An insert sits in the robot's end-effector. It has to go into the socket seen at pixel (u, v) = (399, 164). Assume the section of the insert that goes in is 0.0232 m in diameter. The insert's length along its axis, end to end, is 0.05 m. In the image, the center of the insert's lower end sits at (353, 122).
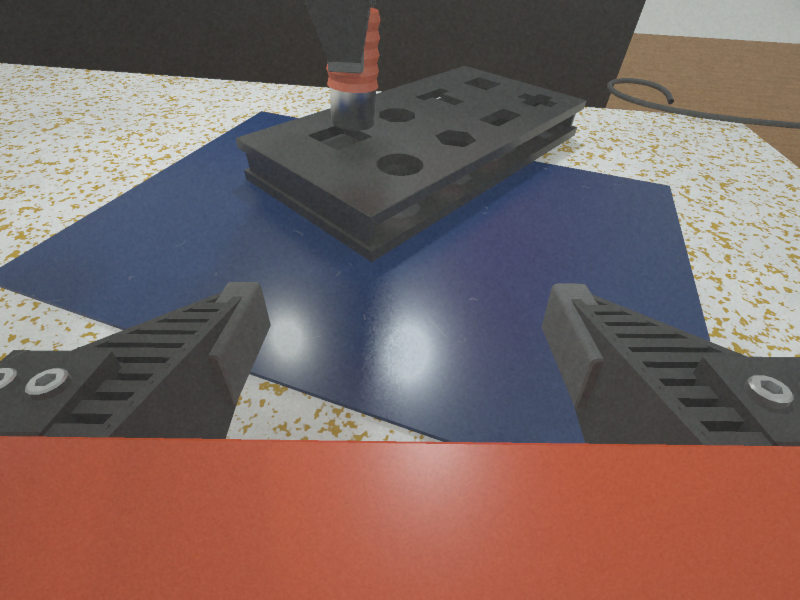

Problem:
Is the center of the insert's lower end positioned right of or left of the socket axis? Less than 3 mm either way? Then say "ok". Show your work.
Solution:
Tip at (353, 122), socket at (399, 164)
Gap along the axis ≈ 8.4 mm
Pushed straight in, it lands at (353, 138)
Its miss has a component of 45.6 px left
Scale that way ≈ 1.91 px/mm
Offset = 45.6 / 1.91 = 23.9 mm
Answer: left
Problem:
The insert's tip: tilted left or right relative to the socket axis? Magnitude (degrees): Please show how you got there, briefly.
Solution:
Tip at (353, 122)
20 mm back along its center line: (352, 81)
If it were straight, that would be at (351, 82)
The difference has a component of 1.7 px right
At about 2.01 px/mm, that's 1.7 / 2.01 = 0.8 mm
Its top leans asin(0.8 / 20) = 2° that way, so its tip points left
Answer: left, 2°
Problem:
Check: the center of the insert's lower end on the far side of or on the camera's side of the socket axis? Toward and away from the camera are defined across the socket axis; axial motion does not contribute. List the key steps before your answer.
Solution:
Tip at (353, 122), socket at (399, 164)
Gap along the axis ≈ 8.4 mm
Pushed straight in, it lands at (353, 138)
Its miss has a component of 25.2 px away from the camera
Scale that way ≈ 0.85 px/mm
Offset = 25.2 / 0.85 = 29.6 mm
Answer: far side
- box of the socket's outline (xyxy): [376, 153, 423, 175]
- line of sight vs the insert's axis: 71°
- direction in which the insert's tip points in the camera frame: [-0.07, 0.74, 0.67]
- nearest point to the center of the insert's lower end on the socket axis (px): (400, 147)
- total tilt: 3°
